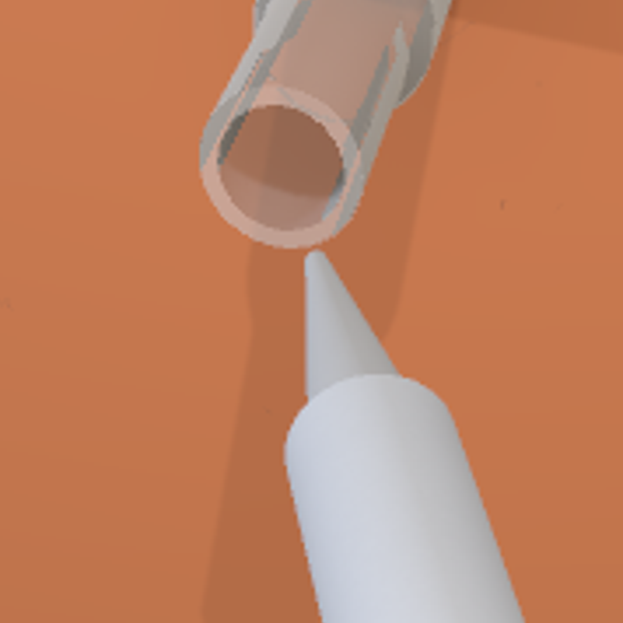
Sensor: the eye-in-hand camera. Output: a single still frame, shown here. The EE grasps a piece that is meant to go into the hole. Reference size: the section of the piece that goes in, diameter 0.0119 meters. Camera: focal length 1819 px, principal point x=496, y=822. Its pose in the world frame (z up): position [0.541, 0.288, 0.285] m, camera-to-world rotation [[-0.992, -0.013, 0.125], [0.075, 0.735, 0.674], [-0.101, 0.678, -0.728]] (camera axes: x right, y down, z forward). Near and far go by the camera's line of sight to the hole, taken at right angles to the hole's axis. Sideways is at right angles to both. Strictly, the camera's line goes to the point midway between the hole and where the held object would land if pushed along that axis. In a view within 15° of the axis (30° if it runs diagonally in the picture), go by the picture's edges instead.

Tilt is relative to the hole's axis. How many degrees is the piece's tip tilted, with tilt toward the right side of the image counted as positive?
-18°
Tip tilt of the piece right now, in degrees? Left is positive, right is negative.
+18°
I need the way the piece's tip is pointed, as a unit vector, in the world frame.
[0.31, -0.08, -0.95]
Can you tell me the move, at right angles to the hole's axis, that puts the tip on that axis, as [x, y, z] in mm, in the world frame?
[5.9, -4.3, 0.0]
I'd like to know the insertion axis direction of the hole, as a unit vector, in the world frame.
[0.00, 0.00, -1.00]
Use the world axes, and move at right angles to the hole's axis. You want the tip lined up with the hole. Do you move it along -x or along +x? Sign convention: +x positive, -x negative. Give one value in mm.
+5.9
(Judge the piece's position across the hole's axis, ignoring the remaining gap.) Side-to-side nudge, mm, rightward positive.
-7.2 mm
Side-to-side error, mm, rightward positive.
7.2 mm
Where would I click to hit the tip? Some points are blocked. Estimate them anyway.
x=316, y=260
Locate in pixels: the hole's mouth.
x=281, y=169
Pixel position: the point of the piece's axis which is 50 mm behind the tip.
x=397, y=538
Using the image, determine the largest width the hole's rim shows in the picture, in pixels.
134 px
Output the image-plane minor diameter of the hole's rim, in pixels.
117 px
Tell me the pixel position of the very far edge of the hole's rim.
x=259, y=223
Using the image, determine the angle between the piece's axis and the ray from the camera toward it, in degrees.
30°
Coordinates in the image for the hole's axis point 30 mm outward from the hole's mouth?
x=225, y=293
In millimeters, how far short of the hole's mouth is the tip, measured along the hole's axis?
14.1 mm
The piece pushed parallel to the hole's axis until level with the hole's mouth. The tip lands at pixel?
x=337, y=204
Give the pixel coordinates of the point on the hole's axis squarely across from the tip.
x=256, y=224
